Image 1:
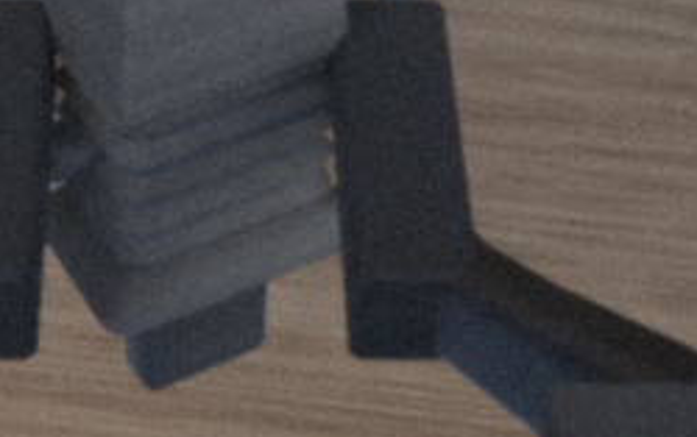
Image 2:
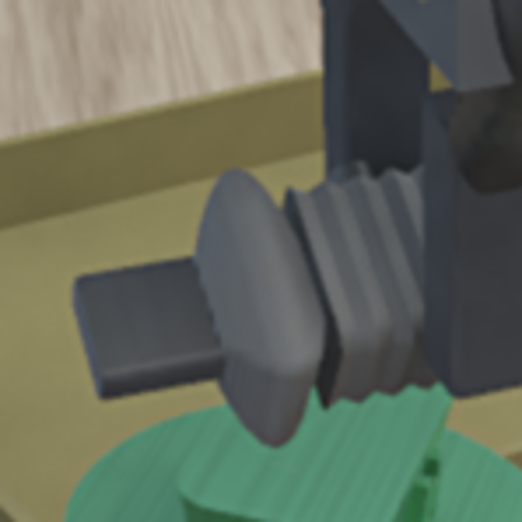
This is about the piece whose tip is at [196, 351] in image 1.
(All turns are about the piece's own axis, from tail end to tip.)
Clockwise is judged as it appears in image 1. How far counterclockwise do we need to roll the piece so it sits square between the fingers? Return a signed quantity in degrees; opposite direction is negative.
-28
